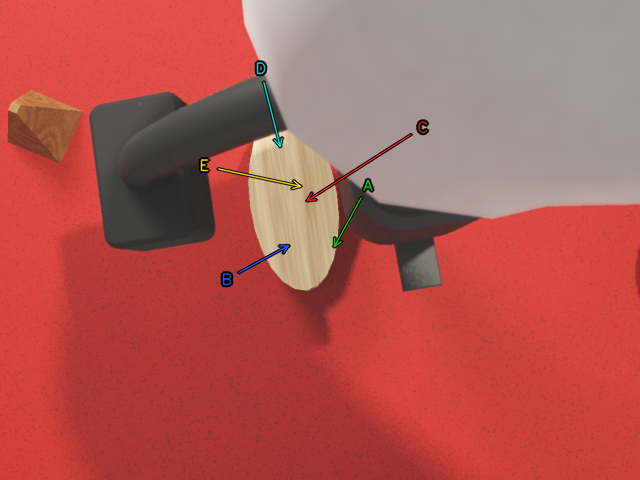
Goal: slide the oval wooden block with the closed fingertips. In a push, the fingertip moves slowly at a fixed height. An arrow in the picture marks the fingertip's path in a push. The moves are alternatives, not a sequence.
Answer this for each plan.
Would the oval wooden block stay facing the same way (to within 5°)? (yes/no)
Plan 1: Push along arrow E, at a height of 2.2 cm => no
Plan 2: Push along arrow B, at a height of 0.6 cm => no
